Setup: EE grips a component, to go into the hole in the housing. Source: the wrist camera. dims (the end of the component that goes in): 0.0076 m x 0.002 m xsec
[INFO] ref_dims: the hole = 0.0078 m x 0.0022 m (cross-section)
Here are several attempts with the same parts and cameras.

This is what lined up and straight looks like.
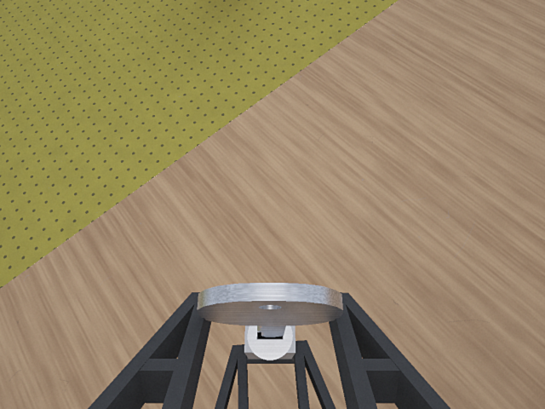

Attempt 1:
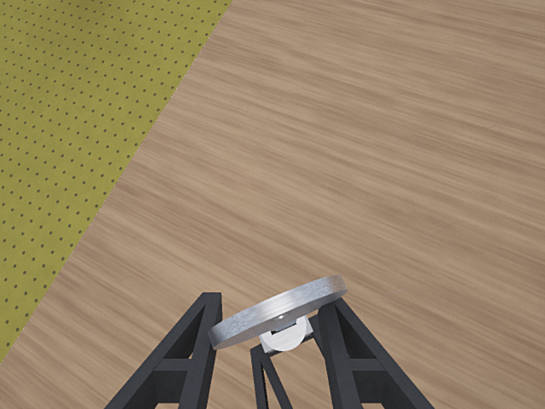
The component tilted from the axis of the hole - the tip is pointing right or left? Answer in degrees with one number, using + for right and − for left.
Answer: 0
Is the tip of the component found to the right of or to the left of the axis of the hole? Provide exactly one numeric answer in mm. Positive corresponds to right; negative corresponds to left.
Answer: 0.0
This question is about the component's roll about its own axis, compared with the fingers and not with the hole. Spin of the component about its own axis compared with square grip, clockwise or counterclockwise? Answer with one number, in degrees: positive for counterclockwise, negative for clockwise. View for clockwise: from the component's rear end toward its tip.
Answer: +23
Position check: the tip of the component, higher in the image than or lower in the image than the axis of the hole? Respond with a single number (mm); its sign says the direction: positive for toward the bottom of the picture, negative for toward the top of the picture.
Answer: -0.1
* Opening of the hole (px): (282, 326)
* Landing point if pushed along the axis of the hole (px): (282, 325)
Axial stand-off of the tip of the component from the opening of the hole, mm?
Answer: Unclear from nearly end-on: about 0 to 8 mm. A side view would help.

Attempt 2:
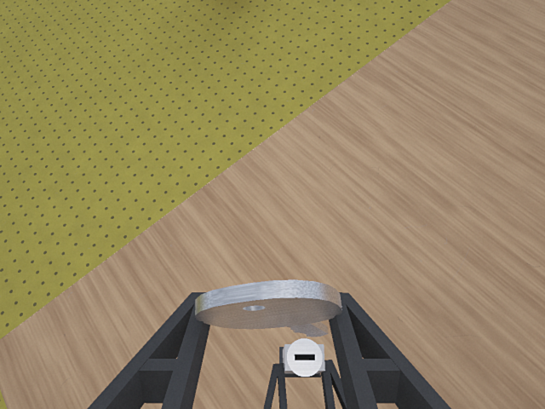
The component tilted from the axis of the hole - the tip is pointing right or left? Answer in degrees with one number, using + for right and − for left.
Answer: +20
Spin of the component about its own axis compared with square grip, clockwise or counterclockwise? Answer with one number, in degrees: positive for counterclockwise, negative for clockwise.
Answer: +4
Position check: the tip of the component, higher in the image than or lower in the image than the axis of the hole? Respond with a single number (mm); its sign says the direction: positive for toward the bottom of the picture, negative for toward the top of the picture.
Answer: -3.2
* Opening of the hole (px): (304, 357)
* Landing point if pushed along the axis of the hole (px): (304, 348)
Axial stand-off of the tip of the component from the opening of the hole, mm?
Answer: Unclear from nearly end-on: about 37 to 54 mm. A side view would help.

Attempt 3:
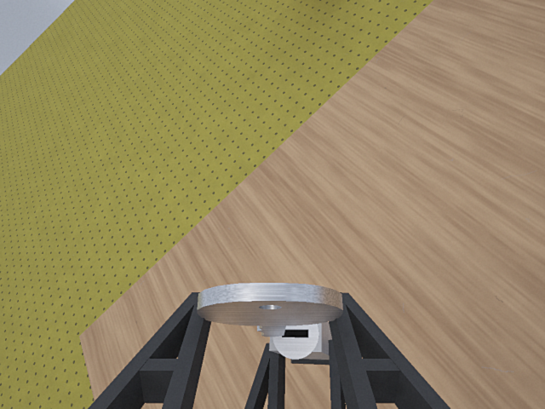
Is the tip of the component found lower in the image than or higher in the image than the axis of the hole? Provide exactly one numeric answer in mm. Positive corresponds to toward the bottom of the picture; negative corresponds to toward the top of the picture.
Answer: +2.9
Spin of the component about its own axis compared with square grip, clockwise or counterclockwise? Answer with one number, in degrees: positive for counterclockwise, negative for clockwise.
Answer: 0
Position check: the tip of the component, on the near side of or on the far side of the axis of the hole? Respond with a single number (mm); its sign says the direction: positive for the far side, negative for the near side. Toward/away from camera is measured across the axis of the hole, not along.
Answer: +6.7
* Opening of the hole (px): (295, 333)
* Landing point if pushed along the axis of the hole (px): (270, 333)
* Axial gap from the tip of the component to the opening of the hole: 0.7 mm

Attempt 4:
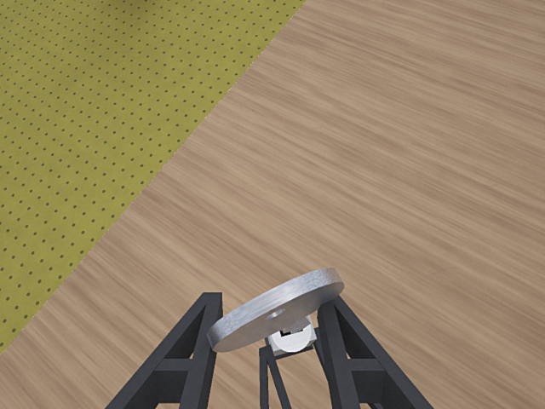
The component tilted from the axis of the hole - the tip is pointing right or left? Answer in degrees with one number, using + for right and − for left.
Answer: +10
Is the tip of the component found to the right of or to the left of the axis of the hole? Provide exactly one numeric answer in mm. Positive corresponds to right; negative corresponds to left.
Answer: +0.9
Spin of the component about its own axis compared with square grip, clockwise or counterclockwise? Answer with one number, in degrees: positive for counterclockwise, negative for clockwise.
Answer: +26
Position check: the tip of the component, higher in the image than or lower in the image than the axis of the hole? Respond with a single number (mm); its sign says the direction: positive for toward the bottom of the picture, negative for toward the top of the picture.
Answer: +1.7
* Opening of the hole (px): (291, 330)
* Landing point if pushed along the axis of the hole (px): (294, 335)
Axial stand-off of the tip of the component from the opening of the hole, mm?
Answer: Unclear from nearly end-on: about 15 to 30 mm. A side view would help.

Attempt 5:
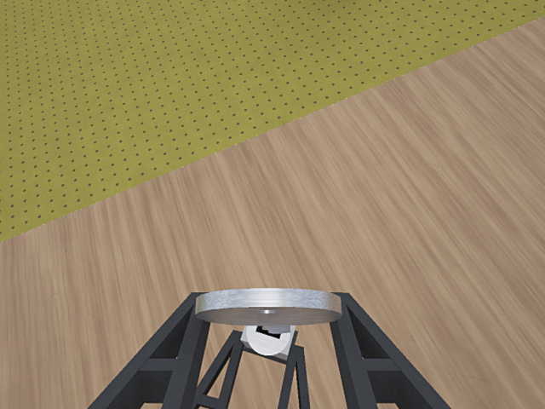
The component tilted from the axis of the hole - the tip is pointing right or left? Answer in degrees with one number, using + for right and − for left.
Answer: +2
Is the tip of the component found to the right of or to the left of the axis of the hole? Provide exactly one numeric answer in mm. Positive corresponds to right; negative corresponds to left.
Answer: +2.8
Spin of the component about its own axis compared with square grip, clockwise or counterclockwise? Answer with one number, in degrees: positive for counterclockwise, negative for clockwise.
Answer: 0
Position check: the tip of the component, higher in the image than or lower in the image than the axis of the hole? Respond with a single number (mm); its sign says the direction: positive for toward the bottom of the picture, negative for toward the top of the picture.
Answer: +0.5
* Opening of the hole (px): (268, 331)
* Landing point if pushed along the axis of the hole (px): (277, 333)
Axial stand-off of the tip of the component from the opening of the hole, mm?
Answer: Unclear from nearly end-on: about 3 to 16 mm. A side view would help.

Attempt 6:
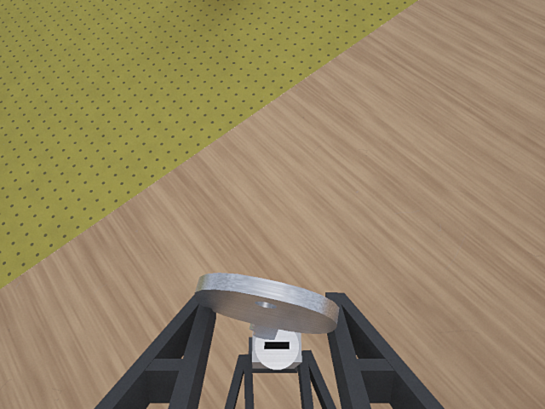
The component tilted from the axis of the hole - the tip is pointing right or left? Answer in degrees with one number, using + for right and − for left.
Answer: 0
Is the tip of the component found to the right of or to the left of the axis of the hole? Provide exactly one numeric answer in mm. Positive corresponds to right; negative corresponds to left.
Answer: -4.9
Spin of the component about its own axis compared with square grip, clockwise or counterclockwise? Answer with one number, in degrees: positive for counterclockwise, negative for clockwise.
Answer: -12
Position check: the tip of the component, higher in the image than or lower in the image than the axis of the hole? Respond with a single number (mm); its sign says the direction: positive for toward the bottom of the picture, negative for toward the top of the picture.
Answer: -1.7
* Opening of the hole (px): (276, 345)
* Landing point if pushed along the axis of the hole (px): (261, 339)
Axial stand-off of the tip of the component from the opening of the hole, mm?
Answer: Unclear from nearly end-on: about 4 to 18 mm. A side view would help.

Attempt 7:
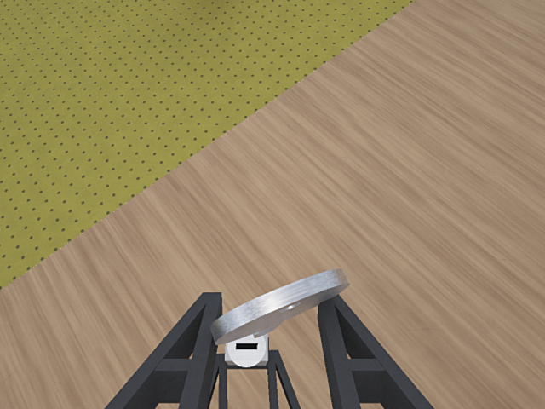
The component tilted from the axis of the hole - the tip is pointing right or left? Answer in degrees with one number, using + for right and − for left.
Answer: -5
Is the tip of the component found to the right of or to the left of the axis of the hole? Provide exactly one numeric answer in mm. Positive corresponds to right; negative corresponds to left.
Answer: +4.0
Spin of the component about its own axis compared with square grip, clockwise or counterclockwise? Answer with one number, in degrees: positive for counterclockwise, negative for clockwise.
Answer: +23
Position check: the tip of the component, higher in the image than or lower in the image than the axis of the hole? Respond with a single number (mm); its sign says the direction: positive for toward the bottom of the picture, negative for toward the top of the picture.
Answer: -0.8
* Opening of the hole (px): (246, 346)
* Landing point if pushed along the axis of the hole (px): (258, 344)
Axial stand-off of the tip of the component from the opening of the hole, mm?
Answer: Unclear from nearly end-on: about 24 to 39 mm. A side view would help.
